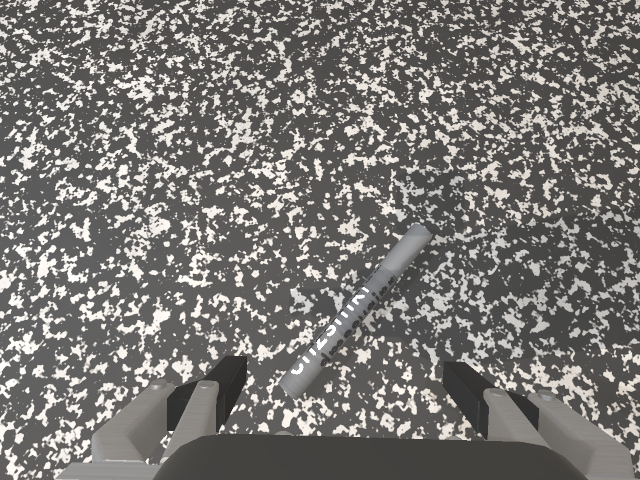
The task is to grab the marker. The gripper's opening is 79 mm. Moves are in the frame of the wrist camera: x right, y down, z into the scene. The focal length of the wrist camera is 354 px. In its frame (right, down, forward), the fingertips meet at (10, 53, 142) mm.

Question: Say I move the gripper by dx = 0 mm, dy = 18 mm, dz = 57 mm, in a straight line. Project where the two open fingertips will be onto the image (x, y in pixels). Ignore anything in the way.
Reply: (267, 363) and (407, 366)

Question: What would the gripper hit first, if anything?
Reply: Nothing

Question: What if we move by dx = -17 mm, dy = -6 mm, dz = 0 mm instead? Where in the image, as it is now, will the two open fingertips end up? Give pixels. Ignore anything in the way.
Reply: (205, 354) and (401, 359)

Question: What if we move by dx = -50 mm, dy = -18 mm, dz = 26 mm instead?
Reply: (152, 311) and (318, 315)
